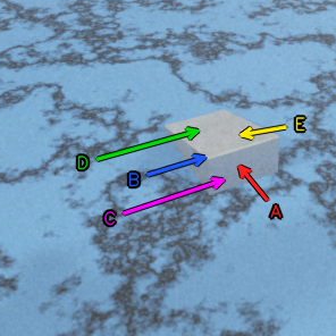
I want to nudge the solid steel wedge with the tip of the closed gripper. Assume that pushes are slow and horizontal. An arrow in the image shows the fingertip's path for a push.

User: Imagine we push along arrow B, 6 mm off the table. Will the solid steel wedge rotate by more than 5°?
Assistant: No.
